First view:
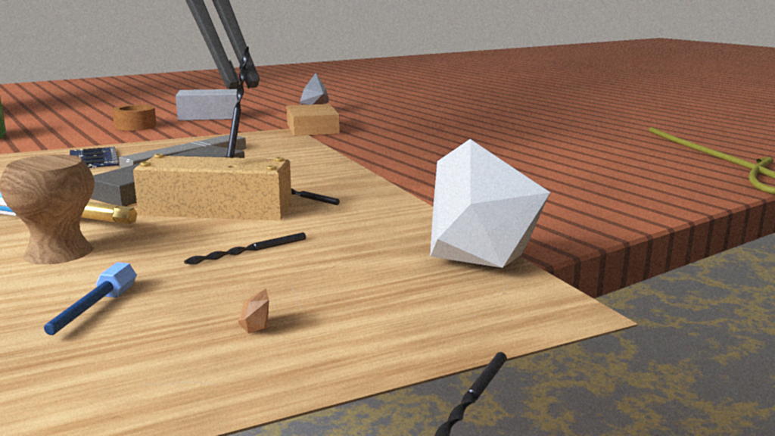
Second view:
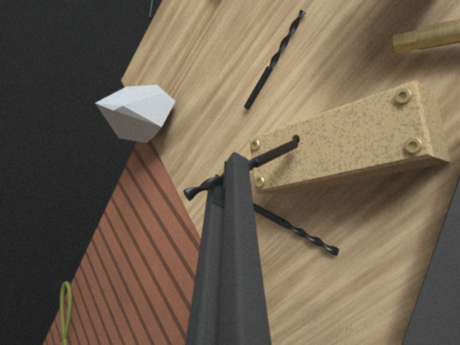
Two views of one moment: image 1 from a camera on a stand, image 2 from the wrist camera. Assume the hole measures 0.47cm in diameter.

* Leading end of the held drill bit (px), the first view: (230, 157)
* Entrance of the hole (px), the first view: (232, 166)
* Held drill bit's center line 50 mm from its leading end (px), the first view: (242, 75)
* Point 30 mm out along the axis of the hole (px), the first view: (229, 116)
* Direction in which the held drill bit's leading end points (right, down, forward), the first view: [-0.15, 0.99, -0.02]
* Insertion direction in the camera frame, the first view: [-0.01, 0.95, 0.33]
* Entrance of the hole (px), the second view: (295, 139)
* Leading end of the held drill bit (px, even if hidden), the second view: (294, 144)
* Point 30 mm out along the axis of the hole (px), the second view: (256, 131)
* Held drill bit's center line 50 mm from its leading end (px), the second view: (222, 178)
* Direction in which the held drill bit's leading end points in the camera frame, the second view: [0.67, -0.32, 0.67]
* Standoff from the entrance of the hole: 4.5 mm
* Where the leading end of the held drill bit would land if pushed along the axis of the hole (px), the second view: (299, 145)
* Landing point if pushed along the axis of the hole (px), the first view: (230, 165)
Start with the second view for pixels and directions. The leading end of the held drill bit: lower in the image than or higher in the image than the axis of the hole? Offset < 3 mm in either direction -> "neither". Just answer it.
neither
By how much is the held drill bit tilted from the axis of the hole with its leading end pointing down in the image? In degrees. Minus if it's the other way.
-22
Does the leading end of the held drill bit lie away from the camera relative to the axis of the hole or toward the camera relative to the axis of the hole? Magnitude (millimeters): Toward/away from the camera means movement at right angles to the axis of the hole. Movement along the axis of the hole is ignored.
Toward, 3.2 mm
